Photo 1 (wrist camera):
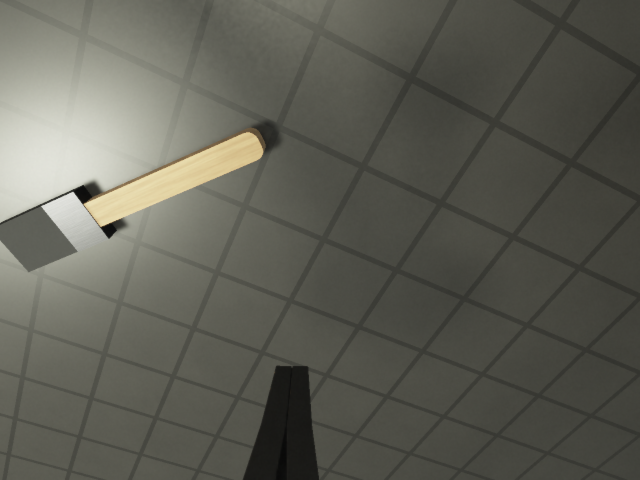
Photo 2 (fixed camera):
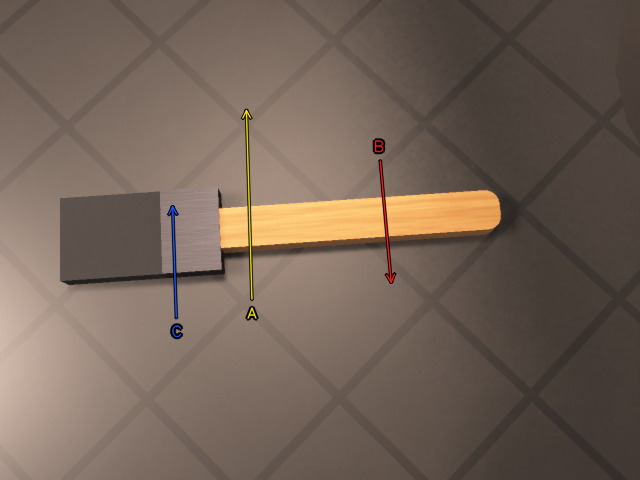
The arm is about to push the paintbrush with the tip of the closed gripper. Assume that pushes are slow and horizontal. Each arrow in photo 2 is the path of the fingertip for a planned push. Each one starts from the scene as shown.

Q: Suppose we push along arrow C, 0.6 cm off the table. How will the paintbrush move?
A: It slides, and turns clockwise by about 25° (seen from above).

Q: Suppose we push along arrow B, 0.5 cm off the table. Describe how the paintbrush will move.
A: It slides, and turns clockwise by about 25° (seen from above).

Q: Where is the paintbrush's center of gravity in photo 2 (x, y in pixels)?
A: (243, 229)
